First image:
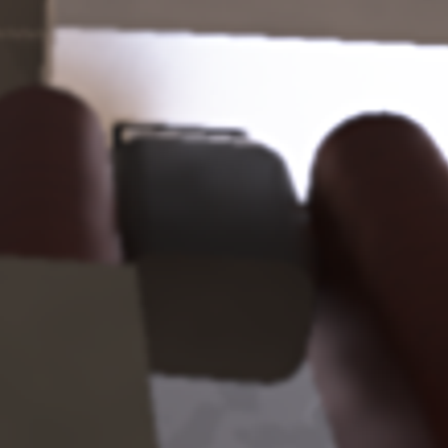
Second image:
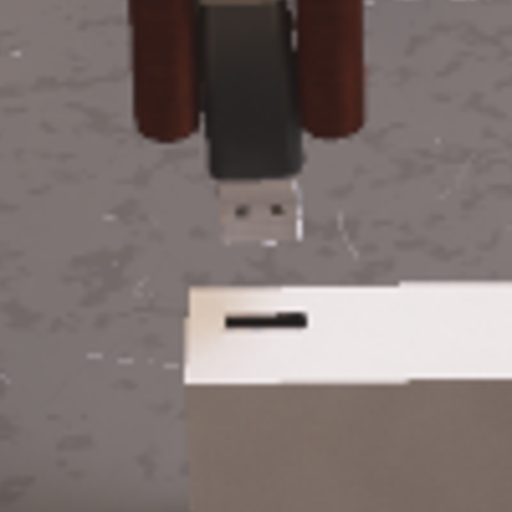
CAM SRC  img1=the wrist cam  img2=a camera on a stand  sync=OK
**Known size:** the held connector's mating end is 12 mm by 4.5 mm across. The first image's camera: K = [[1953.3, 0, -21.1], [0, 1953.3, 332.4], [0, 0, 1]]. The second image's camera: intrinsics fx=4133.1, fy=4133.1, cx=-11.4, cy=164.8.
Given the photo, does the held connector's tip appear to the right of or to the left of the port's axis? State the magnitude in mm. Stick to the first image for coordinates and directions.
1.0 mm right
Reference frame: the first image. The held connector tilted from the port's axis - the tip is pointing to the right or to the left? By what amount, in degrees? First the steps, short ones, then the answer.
Tip at (191, 158)
30 mm back along its center line: (207, 267)
If it were straight, that would be at (224, 272)
The difference has a component of 14.6 px to the left
At about 14.29 px/mm, that's 14.6 / 14.29 = 1.0 mm
Its rear end leans asin(1.0 / 30) = 2° that way, so its tip points to the right
=> 2° right
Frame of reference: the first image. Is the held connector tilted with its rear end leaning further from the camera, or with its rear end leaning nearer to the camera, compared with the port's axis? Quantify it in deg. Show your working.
Tip at (191, 158)
30 mm back along its center line: (207, 267)
If it were straight, that would be at (224, 272)
The difference has a component of 9.5 px nearer to the camera
At about 13.38 px/mm, that's 9.5 / 13.38 = 0.7 mm
Its rear end leans asin(0.7 / 30) = 1° that way, so its tip points further from the camera
=> 1° nearer
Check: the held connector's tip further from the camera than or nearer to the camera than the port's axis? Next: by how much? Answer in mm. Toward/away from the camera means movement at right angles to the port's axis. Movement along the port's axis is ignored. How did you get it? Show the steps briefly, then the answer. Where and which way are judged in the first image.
The first image: tip at (191, 158), port at (178, 151)
The second image: tip at (262, 236), port at (265, 322)
Let g be the gap along the axis, d the offset away from the first image's camera, and s the offset to the right in the first image
s ≈ 1.0 mm
In the first image it looks 0.9 mm out along the axis: 0.27 g + 0.96 d - 0.01 s = 0.9
In the second image it looks 13.1 mm out along the axis: 0.87 g - 0.47 d + 0.15 s = 13.1
Solving: g = 13.4 mm, d = -2.8 mm
=> 2.8 mm nearer
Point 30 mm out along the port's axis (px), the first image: (205, 253)
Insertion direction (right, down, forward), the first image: [0.03, -0.35, 0.94]
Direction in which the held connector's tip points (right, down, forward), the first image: [0.06, -0.34, 0.94]
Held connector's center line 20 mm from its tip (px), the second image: (252, 119)
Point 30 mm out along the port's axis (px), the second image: (258, 149)
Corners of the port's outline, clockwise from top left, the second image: (224, 314), (305, 313), (305, 329), (224, 331)
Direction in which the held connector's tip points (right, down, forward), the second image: [0.10, 0.89, 0.44]
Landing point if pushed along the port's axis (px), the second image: (265, 312)
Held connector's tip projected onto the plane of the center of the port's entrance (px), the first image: (180, 119)
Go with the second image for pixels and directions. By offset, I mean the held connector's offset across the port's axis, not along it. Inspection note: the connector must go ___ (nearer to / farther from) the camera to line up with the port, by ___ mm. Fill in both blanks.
Nearer to, 3.0 mm
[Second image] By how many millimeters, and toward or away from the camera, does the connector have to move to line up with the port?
3.0 mm toward the camera.
